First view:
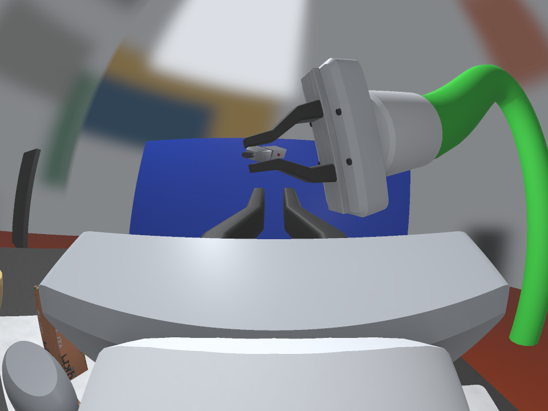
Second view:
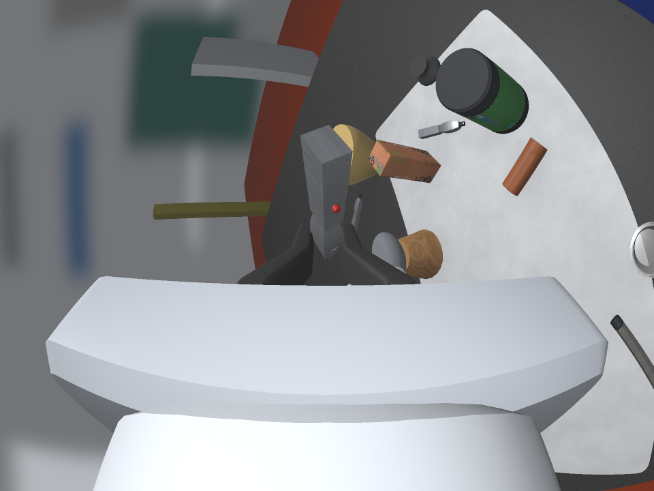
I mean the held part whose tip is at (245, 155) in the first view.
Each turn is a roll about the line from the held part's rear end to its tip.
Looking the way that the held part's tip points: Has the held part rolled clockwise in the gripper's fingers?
No

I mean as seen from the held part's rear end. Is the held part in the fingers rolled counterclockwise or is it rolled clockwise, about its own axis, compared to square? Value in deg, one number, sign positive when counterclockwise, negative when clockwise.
30

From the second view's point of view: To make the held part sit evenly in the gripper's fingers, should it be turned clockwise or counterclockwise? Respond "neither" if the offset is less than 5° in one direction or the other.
Clockwise

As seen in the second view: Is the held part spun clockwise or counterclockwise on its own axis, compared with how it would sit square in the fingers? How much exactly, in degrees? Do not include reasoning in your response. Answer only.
Counterclockwise, 30°
